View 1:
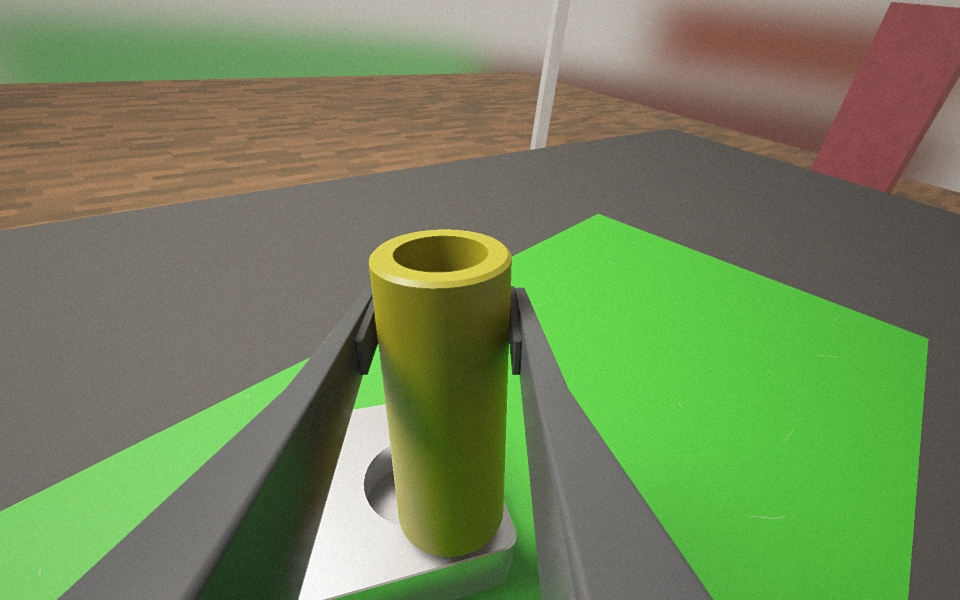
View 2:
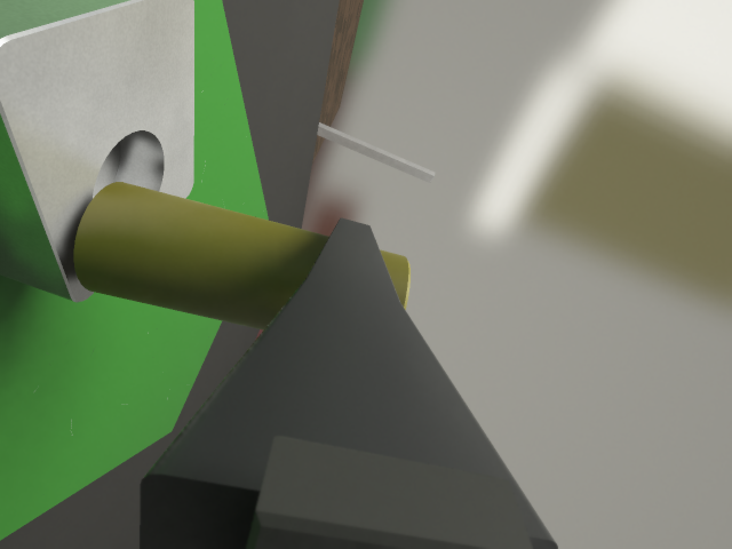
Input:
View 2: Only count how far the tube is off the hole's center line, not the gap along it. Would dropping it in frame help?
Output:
No
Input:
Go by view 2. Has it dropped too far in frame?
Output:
Yes
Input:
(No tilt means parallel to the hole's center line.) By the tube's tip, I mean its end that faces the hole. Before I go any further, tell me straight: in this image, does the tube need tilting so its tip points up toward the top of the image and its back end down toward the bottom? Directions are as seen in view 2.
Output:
Yes
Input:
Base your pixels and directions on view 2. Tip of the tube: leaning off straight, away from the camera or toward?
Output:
Toward
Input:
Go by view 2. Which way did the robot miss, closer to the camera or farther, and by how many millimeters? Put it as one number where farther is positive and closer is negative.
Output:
-3.5 mm
